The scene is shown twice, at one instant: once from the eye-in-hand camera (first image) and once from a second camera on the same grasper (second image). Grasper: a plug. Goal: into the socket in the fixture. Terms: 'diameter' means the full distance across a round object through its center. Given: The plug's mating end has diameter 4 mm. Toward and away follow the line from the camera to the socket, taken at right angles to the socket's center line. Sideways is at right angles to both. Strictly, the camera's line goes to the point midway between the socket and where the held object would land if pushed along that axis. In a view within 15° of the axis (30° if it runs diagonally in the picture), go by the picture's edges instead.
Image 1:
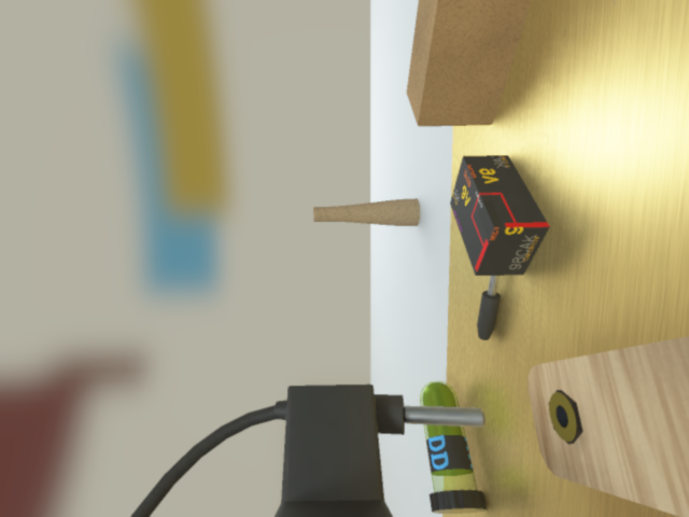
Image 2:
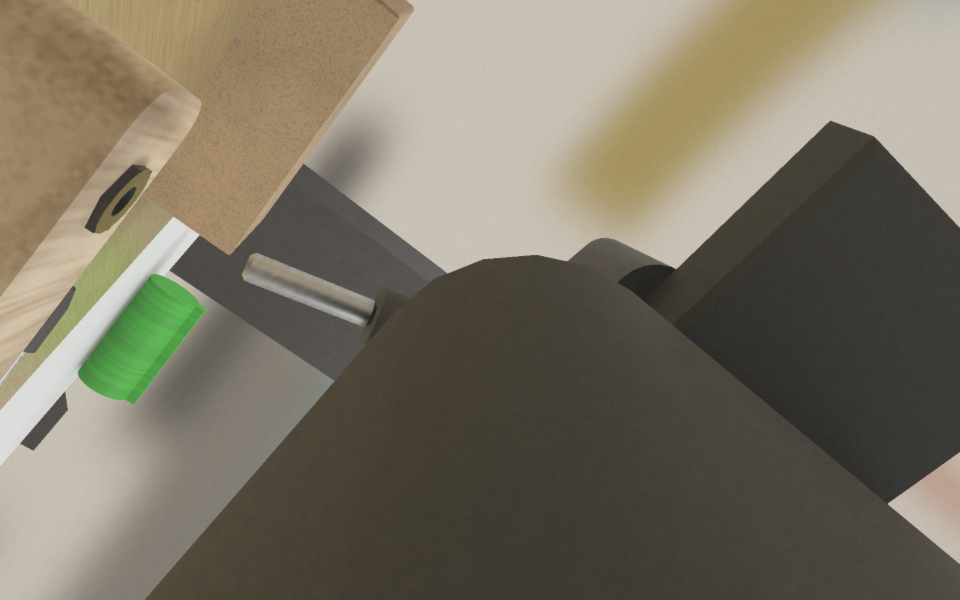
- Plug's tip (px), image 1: (484, 417)
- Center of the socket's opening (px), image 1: (562, 416)
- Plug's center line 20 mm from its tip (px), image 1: (394, 414)
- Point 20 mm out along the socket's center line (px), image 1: (471, 418)
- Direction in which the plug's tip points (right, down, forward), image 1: [0.97, -0.06, -0.24]
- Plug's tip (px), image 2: (246, 264)
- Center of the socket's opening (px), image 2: (123, 201)
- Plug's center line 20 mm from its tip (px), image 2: (386, 320)
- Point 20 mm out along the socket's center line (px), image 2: (260, 295)
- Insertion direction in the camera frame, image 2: [-0.77, -0.58, -0.27]
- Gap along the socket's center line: 16 mm
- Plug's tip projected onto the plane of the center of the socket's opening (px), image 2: (134, 187)
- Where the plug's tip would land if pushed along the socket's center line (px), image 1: (556, 416)
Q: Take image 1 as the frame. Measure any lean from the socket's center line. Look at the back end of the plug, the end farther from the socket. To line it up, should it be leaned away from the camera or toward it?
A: Toward it
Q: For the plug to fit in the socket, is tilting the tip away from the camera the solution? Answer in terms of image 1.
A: Yes
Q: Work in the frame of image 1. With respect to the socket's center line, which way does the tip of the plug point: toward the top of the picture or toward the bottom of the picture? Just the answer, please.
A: Down
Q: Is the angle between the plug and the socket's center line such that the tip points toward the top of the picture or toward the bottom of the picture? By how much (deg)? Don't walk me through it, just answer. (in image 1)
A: Down, 3.1 degrees
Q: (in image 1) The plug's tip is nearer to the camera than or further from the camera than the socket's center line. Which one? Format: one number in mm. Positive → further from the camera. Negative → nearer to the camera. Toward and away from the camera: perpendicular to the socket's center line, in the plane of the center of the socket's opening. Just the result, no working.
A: 2
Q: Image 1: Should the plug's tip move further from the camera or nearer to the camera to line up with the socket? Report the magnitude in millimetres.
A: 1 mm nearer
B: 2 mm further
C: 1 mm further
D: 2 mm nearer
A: D
